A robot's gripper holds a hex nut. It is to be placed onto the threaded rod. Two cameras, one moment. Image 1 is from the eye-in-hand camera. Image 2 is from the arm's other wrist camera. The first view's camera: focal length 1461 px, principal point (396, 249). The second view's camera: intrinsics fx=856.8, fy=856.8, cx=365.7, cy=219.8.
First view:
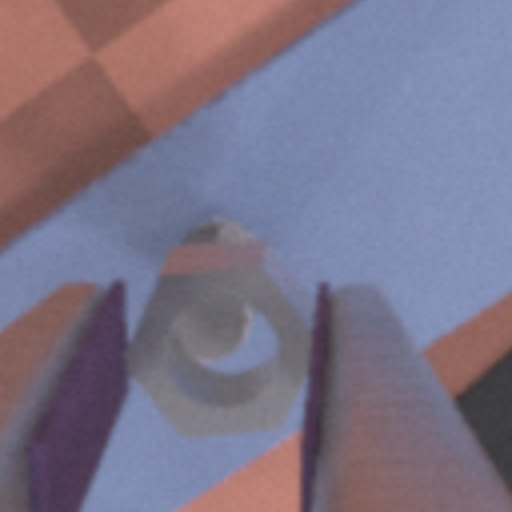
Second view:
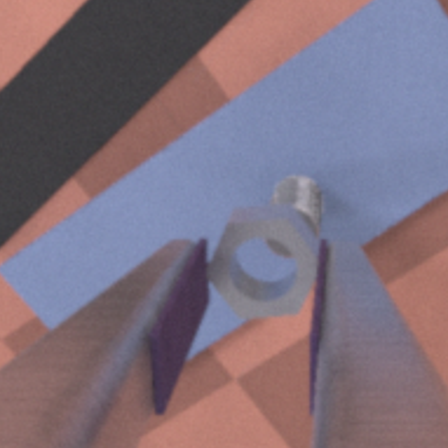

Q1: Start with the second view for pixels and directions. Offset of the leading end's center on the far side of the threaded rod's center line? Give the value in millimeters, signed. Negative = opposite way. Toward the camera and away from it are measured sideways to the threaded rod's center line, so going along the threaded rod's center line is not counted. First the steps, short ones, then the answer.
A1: The second view: leading end at (268, 251), threaded rod at (290, 232)
The first view: leading end at (229, 321), threaded rod at (202, 319)
Let g be the gap along the axis, d the offset away from the second view's camera, and s the offset to the right in the second view
s ≈ -3.3 mm
In the second view it looks 4.7 mm out along the axis: 0.33 g + 0.94 d + 0.03 s = 4.7
In the first view it looks -0.7 mm out along the axis: 0.35 g - 0.93 d + 0.06 s = -0.7
Solving: g = 6.3 mm, d = 2.9 mm
=> 2.9
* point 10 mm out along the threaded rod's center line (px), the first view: (192, 348)
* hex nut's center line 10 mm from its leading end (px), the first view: (221, 353)
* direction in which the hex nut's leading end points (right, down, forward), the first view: [-0.01, -0.30, 0.95]
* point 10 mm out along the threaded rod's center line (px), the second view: (286, 248)
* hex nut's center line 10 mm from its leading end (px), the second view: (263, 269)
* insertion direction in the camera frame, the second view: [-0.01, -0.31, 0.95]
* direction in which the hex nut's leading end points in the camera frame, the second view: [-0.01, -0.30, 0.95]
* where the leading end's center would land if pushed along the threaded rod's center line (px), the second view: (271, 241)
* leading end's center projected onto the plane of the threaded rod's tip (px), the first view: (234, 303)

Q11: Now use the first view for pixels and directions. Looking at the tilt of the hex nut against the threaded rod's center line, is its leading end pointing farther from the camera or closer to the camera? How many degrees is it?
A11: 0°
